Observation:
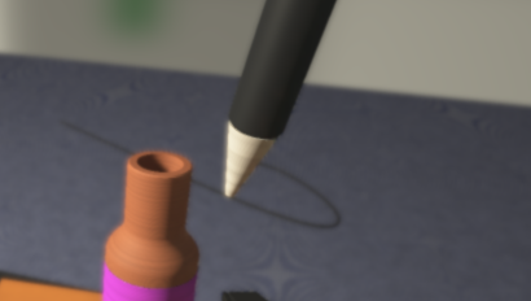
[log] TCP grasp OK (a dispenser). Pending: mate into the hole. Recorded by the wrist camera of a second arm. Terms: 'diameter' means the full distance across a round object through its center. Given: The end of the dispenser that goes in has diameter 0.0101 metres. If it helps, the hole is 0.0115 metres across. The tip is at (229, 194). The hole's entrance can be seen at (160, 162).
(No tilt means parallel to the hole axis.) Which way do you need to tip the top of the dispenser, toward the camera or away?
away
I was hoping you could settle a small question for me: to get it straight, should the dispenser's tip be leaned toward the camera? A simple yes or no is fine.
Yes
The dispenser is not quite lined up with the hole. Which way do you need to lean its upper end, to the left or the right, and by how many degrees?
To the left, 9°
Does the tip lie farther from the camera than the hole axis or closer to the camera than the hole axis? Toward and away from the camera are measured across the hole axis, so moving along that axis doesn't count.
closer
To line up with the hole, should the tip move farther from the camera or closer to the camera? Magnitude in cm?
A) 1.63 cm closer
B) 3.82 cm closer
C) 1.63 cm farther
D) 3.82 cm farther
C
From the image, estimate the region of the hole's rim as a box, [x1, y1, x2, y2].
[136, 153, 183, 172]
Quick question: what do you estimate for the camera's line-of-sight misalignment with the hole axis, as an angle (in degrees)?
67
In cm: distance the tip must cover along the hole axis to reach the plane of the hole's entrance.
0.15 cm
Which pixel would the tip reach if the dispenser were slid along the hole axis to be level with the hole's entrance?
(228, 200)
